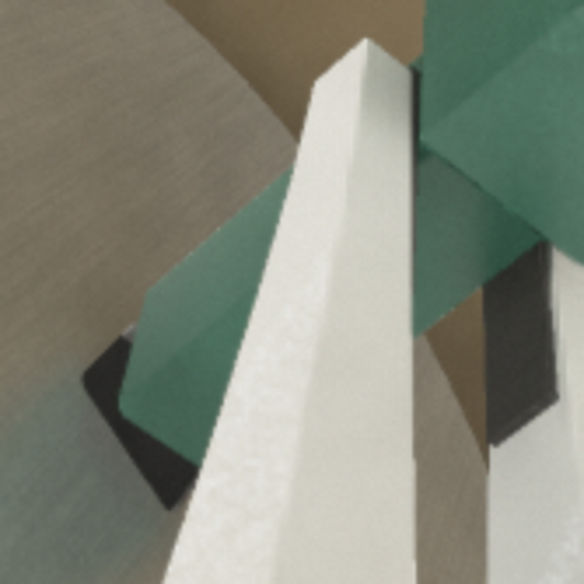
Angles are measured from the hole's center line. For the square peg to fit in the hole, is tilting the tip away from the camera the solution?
No
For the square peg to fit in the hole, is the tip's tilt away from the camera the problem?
Yes
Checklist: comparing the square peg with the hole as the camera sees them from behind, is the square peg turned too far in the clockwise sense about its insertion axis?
No
